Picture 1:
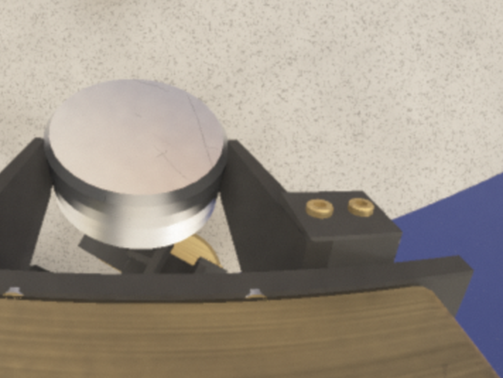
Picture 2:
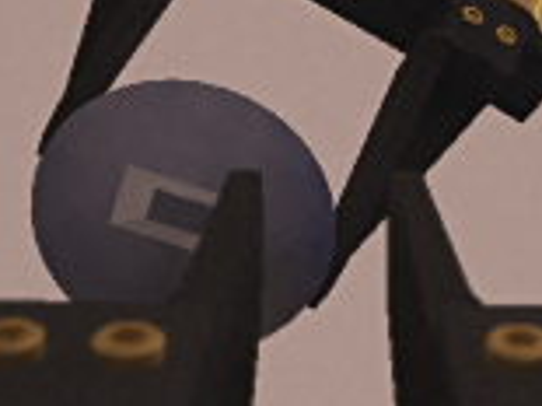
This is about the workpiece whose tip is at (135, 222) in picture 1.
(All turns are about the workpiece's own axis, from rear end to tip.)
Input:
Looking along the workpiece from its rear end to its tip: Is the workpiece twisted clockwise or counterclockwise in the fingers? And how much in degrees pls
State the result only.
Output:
Clockwise, 11.5°
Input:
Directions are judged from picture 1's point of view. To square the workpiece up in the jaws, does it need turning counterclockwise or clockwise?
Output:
Counterclockwise
